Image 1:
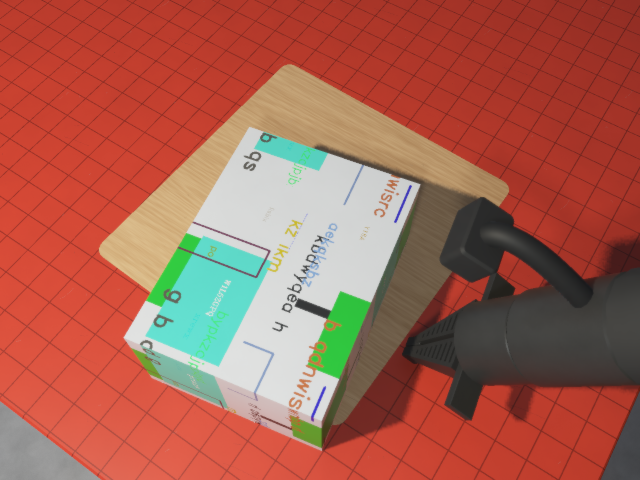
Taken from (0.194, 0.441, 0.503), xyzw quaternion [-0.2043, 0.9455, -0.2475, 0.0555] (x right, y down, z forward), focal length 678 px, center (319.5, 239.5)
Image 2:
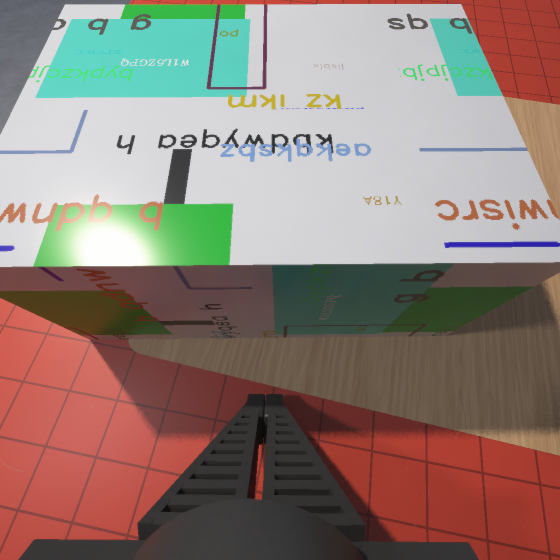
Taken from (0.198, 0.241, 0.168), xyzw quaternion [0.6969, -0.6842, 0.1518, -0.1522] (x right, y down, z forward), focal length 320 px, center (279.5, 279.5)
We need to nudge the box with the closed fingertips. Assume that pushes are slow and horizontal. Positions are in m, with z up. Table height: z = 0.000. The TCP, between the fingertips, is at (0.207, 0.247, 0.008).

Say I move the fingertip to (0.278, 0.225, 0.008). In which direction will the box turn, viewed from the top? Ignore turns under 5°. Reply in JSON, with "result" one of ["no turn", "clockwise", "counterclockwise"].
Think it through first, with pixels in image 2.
The push goes from (265, 407) to (309, 271).
In image 2, it goes mostly up.
The center of mass is at (266, 180). Projected to the push's height, it's at (268, 219).
The push's line passes right of the center of mass.
Pushing up, right of the center of mass, turns it counterclockwise.
Answer: {"result": "counterclockwise"}

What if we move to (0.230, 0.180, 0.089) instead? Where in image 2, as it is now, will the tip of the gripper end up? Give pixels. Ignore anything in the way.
(508, 300)
